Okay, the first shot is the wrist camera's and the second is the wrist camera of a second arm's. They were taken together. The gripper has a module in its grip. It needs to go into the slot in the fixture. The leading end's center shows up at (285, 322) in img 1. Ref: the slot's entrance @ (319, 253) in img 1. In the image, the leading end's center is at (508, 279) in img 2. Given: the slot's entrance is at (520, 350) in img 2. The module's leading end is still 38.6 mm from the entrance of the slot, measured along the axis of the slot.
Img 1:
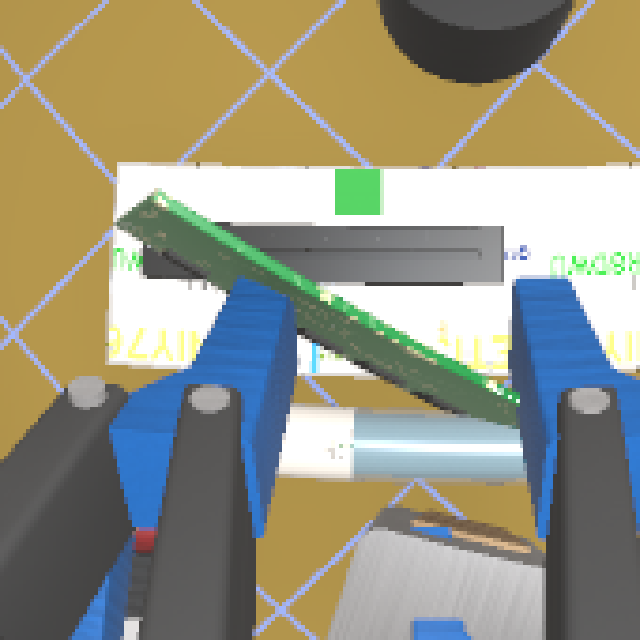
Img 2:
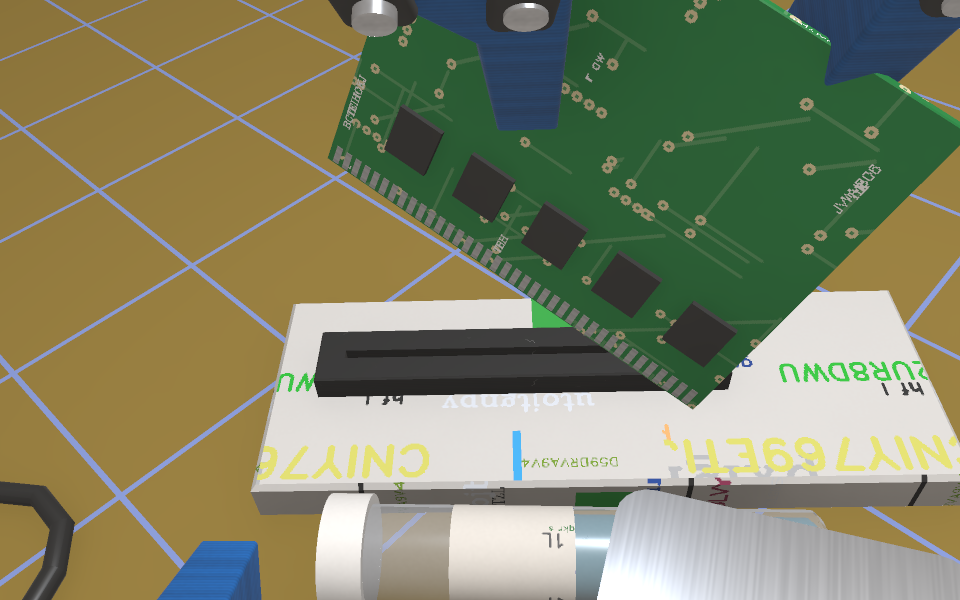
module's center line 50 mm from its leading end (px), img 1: (376, 338)
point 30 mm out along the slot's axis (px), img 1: (303, 242)
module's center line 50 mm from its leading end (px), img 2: (651, 42)
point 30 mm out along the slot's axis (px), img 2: (519, 250)
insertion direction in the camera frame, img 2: [0.04, 0.70, 0.71]
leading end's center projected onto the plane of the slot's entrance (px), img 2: (511, 413)
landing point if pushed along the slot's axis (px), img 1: (308, 323)

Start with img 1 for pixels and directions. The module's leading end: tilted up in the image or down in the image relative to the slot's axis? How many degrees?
up, 2.4 deg

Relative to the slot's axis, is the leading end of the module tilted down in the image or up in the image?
up

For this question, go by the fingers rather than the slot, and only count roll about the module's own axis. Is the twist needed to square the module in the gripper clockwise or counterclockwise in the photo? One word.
counterclockwise

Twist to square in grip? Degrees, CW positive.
-28.0°

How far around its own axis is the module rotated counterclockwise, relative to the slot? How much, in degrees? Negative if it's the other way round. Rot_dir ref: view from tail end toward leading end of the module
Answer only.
-27.4

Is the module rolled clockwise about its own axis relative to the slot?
yes

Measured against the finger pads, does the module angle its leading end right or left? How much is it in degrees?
left, 23.7 deg

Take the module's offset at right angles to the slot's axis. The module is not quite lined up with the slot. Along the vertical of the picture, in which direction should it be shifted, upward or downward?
Upward

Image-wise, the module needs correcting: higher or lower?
Higher

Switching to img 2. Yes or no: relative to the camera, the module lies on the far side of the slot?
No

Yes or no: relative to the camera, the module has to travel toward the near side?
No

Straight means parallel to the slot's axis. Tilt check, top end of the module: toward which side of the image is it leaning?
Right

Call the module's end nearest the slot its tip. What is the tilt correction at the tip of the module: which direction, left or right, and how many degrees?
Right, 23.7°
